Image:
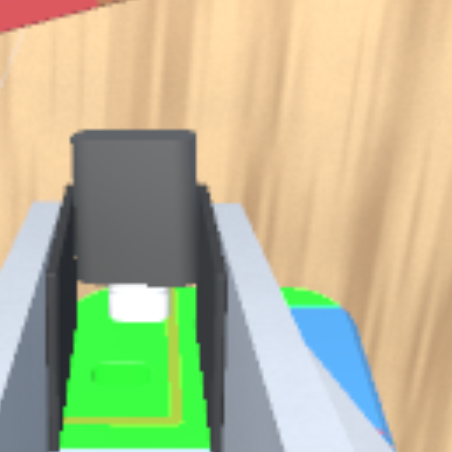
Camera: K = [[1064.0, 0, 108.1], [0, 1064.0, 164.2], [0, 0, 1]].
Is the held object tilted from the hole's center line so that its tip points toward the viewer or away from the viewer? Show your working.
Tip at [139, 315]
20 mm back along its center line: [135, 185]
If it were straight, that would be at [138, 197]
The difference has a component of 14.8 px away from the viewer
At about 3.21 px/mm, that's 14.8 / 3.21 = 4.6 mm
Its tail end leans asin(4.6 / 20) = 13° that way, so its tip points toward the viewer
Answer: toward

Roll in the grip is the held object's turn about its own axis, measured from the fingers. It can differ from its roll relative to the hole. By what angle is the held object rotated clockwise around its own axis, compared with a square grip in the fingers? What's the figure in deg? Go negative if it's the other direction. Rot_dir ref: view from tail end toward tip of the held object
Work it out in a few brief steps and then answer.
Across its tip, its midline runs from [111, 314] to [168, 316]
Square in the fingers, that would run from [110, 316] to [168, 314]
So it's rolled about 10° clockwise
Answer: 10

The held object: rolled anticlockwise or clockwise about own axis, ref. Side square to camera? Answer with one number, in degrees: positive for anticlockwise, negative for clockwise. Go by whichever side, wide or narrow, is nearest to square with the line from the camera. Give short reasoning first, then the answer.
Across its tip, its midline runs from [111, 314] to [168, 316]
Square to the camera, that would run from [110, 316] to [168, 314]
So it's rolled about 11° clockwise
Answer: -11

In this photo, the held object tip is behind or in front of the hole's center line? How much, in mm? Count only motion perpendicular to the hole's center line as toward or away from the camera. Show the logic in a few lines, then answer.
Tip at [139, 315], hole at [121, 373]
Gap along the axis ≈ 8.5 mm
Pushed straight in, it lands at [139, 361]
Its miss has a component of 11.6 px away from the viewer
Scale that way ≈ 4.01 px/mm
Offset = 11.6 / 4.01 = 2.9 mm
Answer: 2.9 mm behind

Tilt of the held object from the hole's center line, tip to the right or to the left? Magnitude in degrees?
1 degree right

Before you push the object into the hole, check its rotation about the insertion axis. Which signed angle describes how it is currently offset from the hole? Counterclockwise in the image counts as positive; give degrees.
-10°

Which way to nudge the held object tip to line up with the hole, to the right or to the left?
left
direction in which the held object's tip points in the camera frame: [0.04, 0.98, 0.22]
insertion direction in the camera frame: [0.02, 0.90, 0.44]
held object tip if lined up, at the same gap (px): [120, 326]
